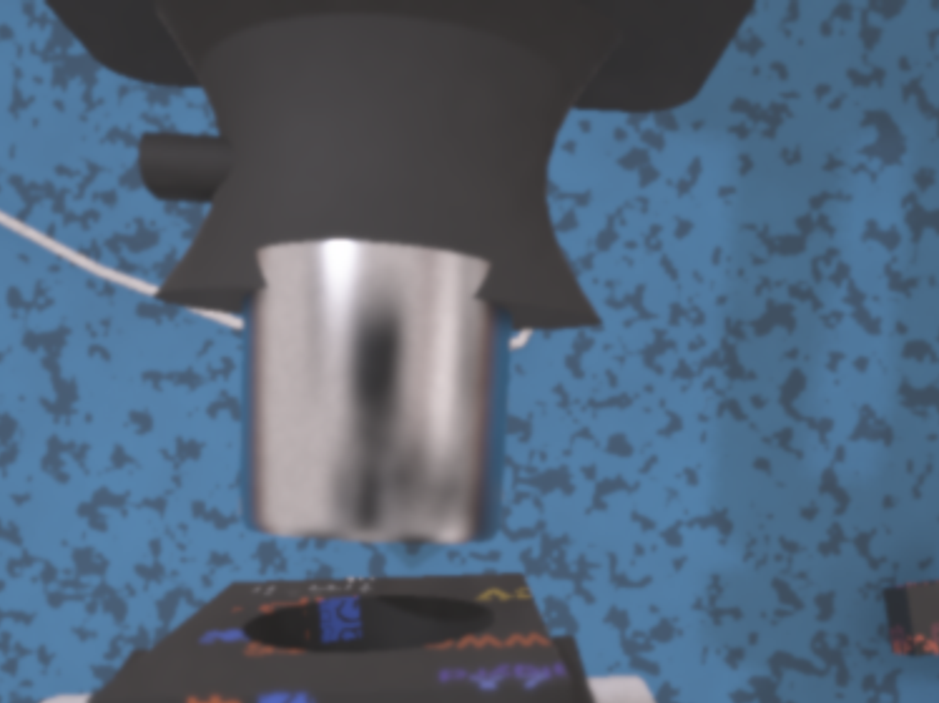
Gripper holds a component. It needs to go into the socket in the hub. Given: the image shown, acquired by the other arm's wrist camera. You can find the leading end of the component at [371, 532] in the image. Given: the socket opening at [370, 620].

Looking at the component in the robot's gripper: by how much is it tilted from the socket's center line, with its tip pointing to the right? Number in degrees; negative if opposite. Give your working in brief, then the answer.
Tip at [371, 532]
30 mm back along its center line: [384, 178]
If it were straight, that would be at [353, 171]
The difference has a component of 31.1 px to the right
At about 12.01 px/mm, that's 31.1 / 12.01 = 2.6 mm
Its back end leans asin(2.6 / 30) = 5° that way, so its tip points to the left
So: -5
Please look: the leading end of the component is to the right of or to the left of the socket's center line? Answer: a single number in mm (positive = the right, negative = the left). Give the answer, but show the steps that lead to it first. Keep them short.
Tip at [371, 532], socket at [370, 620]
Gap along the axis ≈ 8.4 mm
Pushed straight in, it lands at [376, 624]
Its miss has a component of 5.2 px to the right
Scale that way ≈ 10.98 px/mm
Offset = 5.2 / 10.98 = 0.5 mm
So: 0.5
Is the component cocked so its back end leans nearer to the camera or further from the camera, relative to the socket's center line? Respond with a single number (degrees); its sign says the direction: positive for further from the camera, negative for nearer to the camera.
3
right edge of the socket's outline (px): [495, 613]
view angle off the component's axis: 86°
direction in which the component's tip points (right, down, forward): [-0.05, 0.99, 0.13]
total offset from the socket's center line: 1.9 mm
